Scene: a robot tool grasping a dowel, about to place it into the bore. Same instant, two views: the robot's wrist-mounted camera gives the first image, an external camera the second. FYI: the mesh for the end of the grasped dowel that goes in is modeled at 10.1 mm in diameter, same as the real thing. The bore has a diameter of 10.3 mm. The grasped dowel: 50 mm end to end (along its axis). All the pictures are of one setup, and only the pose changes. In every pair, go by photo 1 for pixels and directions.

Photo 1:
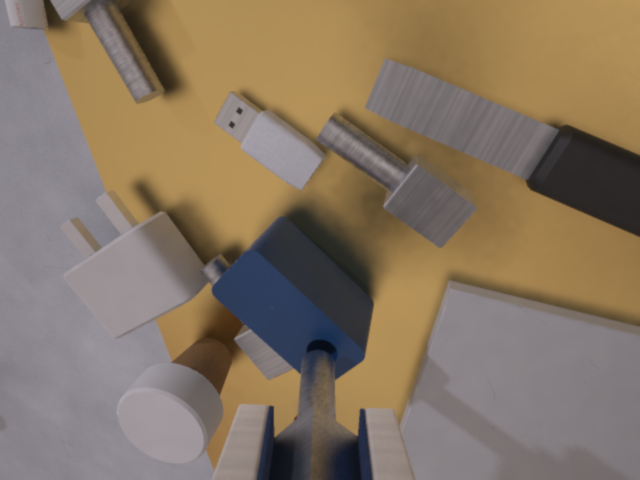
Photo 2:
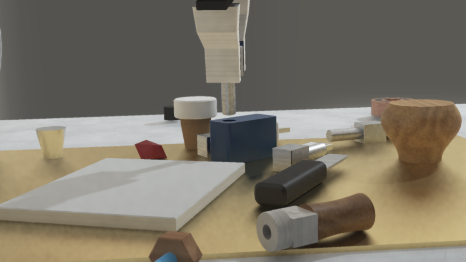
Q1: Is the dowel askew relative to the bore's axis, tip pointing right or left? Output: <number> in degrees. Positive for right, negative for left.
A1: -11
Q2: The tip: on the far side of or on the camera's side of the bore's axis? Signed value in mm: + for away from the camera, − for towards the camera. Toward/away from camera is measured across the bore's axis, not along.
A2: 0
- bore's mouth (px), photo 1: [321, 352]

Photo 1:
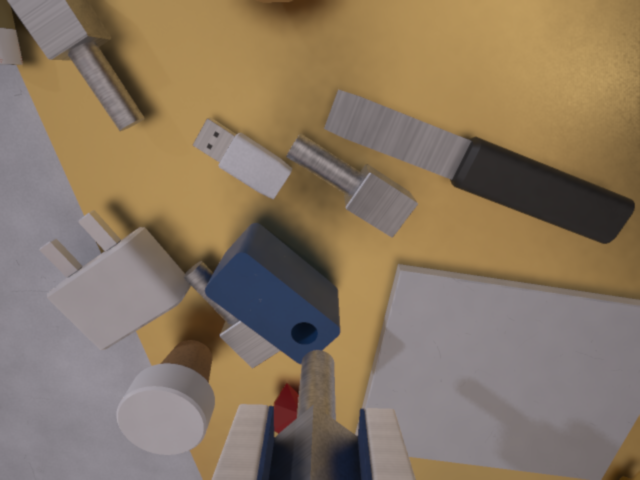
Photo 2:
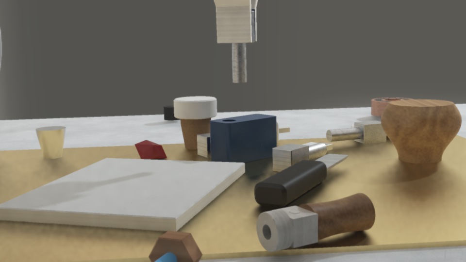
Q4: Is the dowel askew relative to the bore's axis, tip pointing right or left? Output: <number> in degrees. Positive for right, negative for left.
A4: 0
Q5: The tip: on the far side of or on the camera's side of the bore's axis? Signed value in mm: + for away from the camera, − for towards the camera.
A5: -9
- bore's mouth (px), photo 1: [304, 333]

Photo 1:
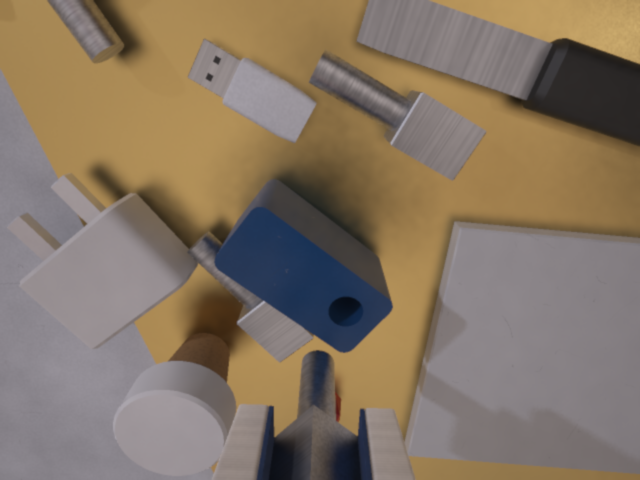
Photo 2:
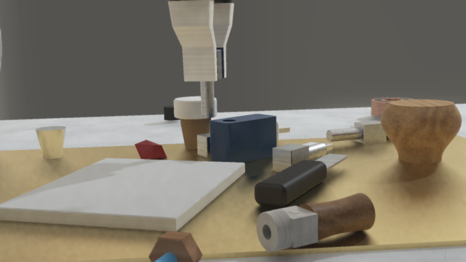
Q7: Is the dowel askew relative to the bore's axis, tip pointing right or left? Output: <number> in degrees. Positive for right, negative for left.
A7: 0
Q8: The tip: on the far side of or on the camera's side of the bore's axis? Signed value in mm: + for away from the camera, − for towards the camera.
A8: 18
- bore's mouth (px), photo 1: [345, 311]

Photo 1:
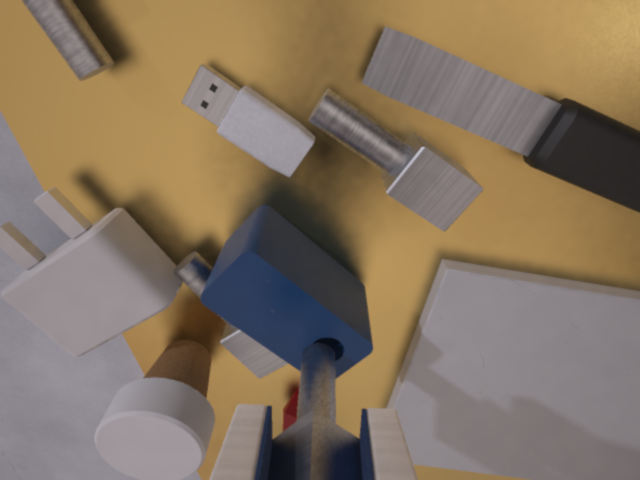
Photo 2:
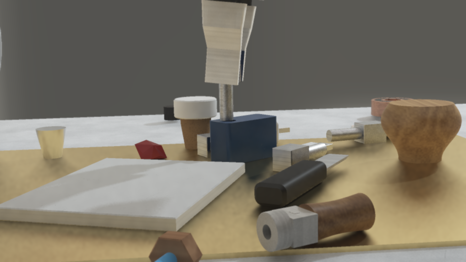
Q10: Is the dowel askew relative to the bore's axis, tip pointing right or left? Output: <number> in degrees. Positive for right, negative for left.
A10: 0
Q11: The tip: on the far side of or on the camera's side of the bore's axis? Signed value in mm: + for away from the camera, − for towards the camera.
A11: 2
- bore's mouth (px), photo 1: [327, 350]
